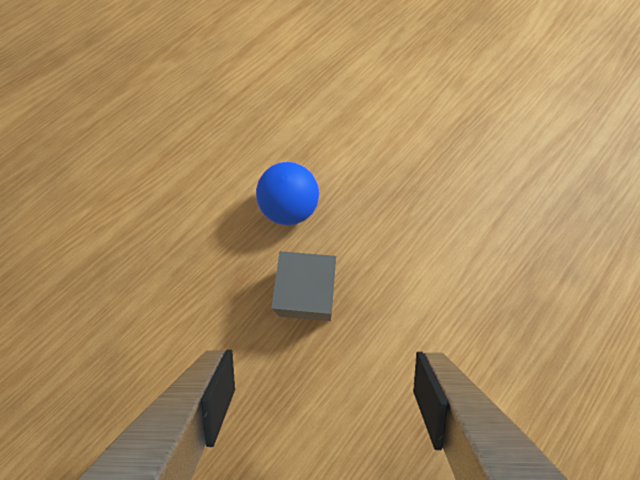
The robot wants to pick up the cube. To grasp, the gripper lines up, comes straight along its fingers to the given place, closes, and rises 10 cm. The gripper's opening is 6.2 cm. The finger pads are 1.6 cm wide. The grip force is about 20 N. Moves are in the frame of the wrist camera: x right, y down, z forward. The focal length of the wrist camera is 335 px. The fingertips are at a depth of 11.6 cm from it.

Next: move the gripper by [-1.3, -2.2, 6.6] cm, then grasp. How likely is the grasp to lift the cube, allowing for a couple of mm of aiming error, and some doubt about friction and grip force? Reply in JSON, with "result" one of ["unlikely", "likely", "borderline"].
{"result": "likely"}

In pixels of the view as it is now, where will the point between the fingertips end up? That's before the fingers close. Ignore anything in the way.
[298, 282]

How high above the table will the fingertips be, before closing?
1.0 cm
